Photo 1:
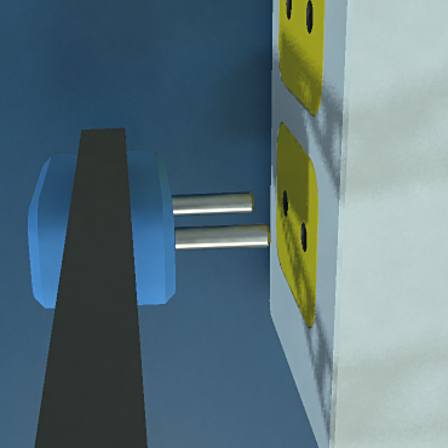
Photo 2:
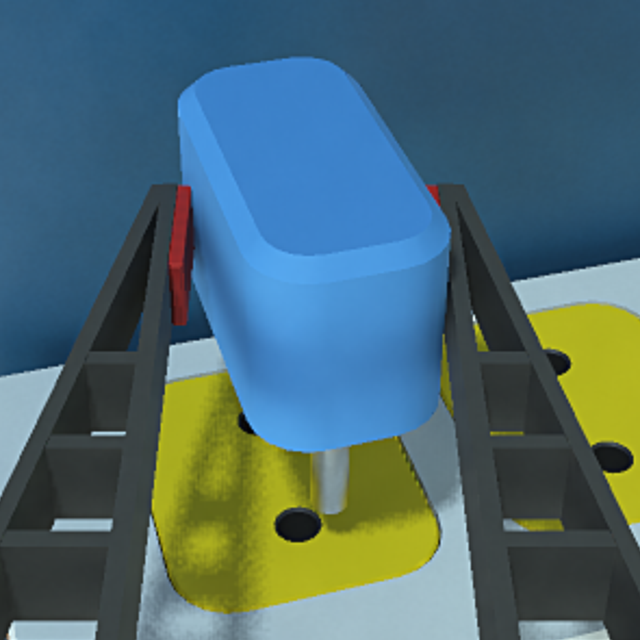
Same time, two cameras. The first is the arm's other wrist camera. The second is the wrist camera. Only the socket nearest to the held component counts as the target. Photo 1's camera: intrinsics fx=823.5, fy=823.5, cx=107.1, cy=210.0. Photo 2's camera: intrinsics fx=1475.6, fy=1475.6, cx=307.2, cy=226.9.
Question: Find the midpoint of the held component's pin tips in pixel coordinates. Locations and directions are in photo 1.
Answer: (259,217)
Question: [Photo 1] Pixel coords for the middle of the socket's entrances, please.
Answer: (294,219)
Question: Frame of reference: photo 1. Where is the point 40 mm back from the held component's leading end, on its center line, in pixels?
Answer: (53,225)
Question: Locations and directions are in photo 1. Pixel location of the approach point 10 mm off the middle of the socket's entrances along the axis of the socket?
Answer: (243,221)
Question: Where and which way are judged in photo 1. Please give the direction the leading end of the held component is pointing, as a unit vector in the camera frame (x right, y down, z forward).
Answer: [1.00, -0.04, -0.03]
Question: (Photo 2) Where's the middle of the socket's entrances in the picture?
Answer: (277,470)
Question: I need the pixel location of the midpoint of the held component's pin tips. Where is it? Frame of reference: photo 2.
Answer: (305,447)
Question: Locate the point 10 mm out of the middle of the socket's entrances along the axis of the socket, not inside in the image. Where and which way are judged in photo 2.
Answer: (275,410)
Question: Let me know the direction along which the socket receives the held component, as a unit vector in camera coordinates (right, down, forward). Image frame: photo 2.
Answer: [0.01, 0.82, 0.58]
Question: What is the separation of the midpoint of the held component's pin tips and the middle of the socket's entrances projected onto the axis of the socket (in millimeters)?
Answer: 7 mm
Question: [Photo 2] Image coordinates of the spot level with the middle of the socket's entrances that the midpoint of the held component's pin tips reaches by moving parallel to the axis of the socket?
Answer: (306,492)
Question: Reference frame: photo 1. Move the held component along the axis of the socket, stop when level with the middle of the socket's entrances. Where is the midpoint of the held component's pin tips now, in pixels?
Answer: (299,216)
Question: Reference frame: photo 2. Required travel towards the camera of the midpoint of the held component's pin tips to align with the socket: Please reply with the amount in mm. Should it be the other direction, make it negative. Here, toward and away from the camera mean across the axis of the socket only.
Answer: -4
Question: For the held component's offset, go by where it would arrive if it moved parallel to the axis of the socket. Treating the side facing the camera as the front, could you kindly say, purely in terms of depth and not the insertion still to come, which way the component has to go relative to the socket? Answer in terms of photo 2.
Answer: Toward the back
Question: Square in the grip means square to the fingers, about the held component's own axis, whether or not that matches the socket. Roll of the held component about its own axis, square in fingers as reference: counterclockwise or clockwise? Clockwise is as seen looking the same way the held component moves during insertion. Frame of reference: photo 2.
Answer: counterclockwise
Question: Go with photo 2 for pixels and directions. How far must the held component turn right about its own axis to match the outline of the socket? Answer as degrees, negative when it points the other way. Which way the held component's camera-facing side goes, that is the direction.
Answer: -1
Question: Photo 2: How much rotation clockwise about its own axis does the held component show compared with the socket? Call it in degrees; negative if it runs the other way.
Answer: -1
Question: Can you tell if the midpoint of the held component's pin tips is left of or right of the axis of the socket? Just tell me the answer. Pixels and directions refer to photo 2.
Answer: right
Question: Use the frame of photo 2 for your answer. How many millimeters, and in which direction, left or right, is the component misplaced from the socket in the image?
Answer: 3 mm, right
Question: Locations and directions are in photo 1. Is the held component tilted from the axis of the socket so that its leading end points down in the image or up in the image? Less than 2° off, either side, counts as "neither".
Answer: neither
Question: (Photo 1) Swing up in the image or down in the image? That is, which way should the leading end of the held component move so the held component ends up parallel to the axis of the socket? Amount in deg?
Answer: 0°
